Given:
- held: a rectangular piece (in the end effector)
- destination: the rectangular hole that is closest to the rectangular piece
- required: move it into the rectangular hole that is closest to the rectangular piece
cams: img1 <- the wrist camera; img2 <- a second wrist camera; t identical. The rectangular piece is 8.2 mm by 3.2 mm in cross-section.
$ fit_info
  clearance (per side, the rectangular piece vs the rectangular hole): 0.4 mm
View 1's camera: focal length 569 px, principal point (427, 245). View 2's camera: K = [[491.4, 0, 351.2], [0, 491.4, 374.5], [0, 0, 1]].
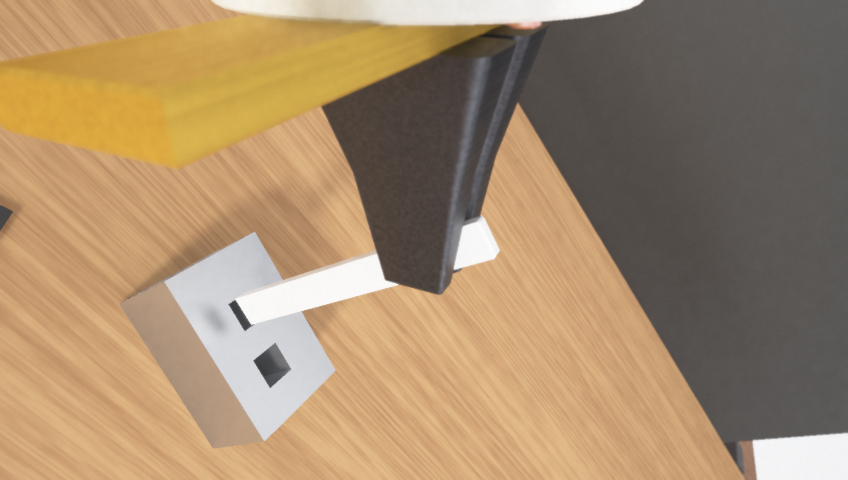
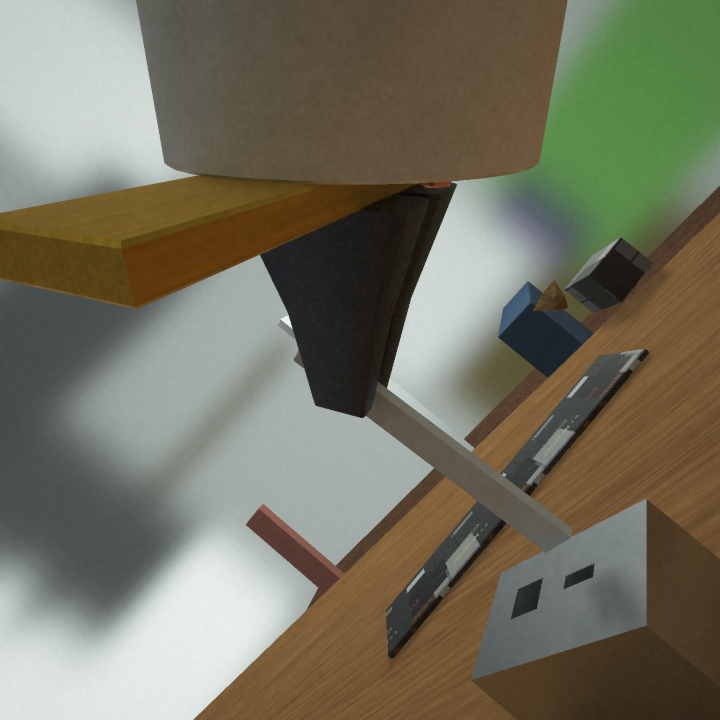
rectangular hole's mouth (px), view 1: (242, 314)
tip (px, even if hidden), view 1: (246, 308)
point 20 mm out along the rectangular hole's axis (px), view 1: (286, 298)
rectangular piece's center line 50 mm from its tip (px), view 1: (385, 267)
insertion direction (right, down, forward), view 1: [-0.77, 0.28, 0.57]
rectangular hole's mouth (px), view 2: (578, 576)
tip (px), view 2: (559, 541)
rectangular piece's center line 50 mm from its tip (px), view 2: (389, 412)
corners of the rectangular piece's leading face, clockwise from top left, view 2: (549, 544), (571, 530), (570, 538), (548, 552)
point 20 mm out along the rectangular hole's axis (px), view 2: (510, 519)
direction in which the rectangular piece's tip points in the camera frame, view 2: [0.80, 0.60, -0.07]
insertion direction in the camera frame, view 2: [0.77, 0.64, -0.05]
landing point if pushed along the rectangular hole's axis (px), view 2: (585, 562)
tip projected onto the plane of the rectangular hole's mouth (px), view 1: (230, 314)
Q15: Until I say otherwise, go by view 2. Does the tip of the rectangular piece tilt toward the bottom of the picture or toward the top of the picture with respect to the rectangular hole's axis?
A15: up
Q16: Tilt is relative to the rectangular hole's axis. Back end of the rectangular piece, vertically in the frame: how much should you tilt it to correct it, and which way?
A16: 3°, up
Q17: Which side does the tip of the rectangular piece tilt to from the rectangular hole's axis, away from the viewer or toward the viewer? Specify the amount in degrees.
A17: toward, 1 deg
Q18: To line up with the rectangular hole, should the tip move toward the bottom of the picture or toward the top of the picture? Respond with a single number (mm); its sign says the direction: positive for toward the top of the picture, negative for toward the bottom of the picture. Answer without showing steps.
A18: -3
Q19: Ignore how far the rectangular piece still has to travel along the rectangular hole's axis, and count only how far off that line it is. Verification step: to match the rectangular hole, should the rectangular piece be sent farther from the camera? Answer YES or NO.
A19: NO
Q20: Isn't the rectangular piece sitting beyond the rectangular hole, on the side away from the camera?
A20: Yes
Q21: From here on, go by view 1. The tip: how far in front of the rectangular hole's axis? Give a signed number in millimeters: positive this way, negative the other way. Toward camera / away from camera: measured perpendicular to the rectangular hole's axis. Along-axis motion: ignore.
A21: 4
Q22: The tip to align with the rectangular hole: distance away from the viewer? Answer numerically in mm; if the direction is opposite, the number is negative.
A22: 4
